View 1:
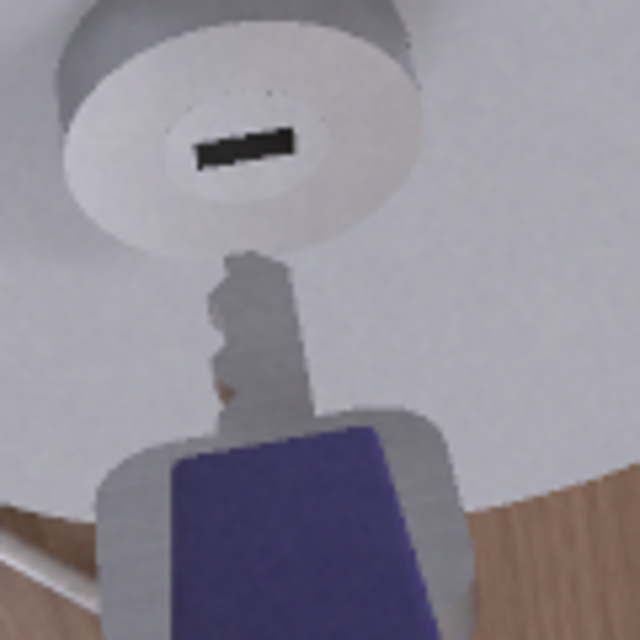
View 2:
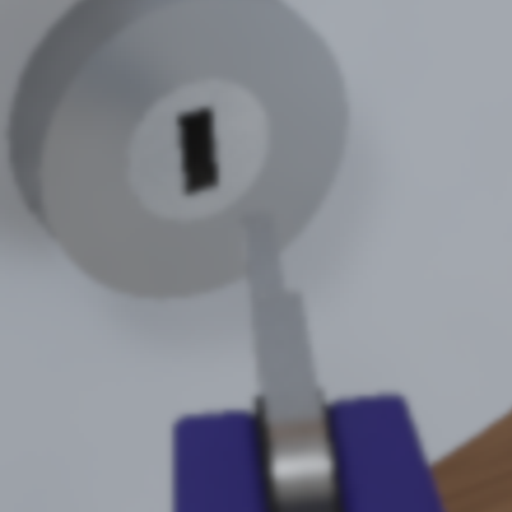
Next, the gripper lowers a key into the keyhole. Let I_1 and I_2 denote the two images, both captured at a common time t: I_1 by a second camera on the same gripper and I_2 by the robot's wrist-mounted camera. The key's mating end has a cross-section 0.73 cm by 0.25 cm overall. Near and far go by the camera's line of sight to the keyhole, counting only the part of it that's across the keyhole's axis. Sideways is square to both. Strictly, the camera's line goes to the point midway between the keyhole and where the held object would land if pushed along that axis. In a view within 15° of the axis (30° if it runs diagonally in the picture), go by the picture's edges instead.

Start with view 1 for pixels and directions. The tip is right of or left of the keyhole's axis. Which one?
left
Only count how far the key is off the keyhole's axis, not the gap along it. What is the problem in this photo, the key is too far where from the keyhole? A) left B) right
A
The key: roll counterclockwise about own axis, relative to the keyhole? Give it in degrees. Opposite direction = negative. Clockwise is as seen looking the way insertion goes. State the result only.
0
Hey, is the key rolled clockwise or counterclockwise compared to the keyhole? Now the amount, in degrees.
0°
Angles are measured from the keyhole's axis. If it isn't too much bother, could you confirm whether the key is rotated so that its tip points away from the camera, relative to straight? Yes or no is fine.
Yes
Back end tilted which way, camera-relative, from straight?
Toward the camera.
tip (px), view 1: [240, 267]
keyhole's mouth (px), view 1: [245, 147]
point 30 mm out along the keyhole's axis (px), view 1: [297, 461]
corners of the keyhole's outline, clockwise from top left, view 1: [192, 143], [293, 125], [297, 152], [198, 169]
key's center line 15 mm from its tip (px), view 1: [256, 375]
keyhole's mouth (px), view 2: [198, 150]
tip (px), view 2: [257, 231]
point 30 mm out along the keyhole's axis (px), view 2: [359, 319]
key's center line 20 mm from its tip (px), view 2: [278, 370]
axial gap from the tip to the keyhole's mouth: 11.8 mm
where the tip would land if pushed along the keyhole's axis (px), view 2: [198, 169]
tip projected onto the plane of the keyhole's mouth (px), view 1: [222, 150]
